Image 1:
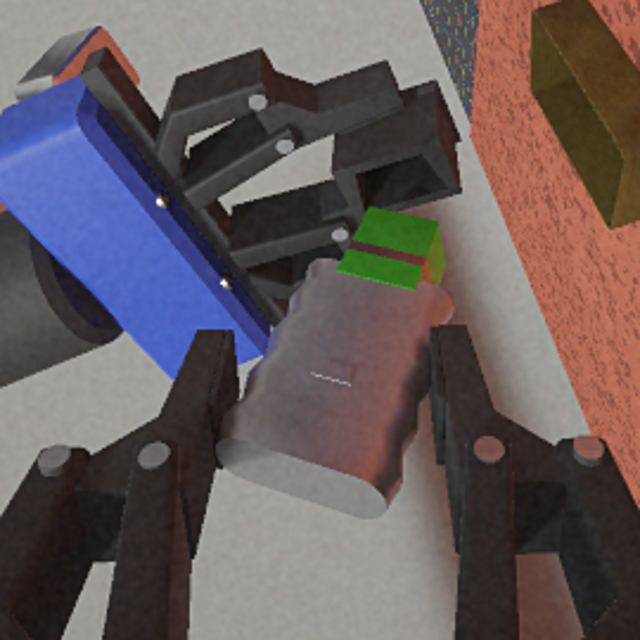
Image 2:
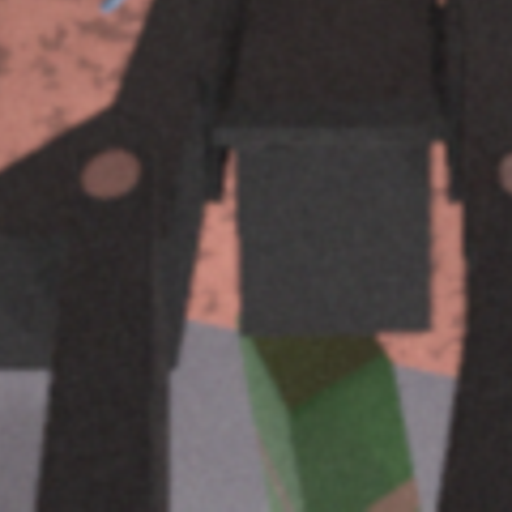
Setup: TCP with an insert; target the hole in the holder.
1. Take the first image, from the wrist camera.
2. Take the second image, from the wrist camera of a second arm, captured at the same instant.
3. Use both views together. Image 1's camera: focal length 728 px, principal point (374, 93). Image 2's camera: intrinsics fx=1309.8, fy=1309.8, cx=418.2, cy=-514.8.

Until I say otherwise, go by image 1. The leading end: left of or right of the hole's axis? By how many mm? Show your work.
Leading end at (403, 233), hole at (397, 183)
Gap along the axis ≈ 14.4 mm
Pushed straight in, it lands at (401, 192)
Its miss has a component of 4.4 px right
Scale that way ≈ 3.91 px/mm
Offset = 4.4 / 3.91 = 1.1 mm
So: Right, 1.1 mm

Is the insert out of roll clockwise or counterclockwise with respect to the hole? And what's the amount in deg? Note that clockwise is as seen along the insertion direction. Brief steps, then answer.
Across its leading end, its midline runs from (362, 223) to (445, 242)
Matched to the hole, that would run from (365, 236) to (443, 229)
So it's rolled about 23° clockwise
So: Clockwise, 23°

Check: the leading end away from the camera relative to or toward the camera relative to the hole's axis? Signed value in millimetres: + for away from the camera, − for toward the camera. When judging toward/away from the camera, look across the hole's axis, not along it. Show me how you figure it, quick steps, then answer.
Image 1: leading end at (403, 233), hole at (397, 183)
Image 2: leading end at (312, 336), hole at (342, 222)
Let g be the gap along the axis, d the offset away from image 1's camera, and s the offset to the right in image 1
s ≈ 1.1 mm
In image 1 it looks 12.0 mm out along the axis: 0.66 g + 0.75 d = 12.0
In image 2 it looks -3.5 mm across the axis (right is positive): -0.96 d - 0.28 s = -3.5
Solving: g = 14.4 mm, d = 3.3 mm
So: 3.3

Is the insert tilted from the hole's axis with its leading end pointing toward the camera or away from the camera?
Away

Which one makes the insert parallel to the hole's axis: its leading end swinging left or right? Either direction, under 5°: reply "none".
Left
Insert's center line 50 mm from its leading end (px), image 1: (330, 404)
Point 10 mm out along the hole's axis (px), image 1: (397, 210)
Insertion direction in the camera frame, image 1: [0.01, -0.57, 0.82]
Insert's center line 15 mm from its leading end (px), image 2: (337, 474)
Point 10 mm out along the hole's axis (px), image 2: (343, 301)
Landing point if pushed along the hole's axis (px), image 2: (309, 223)
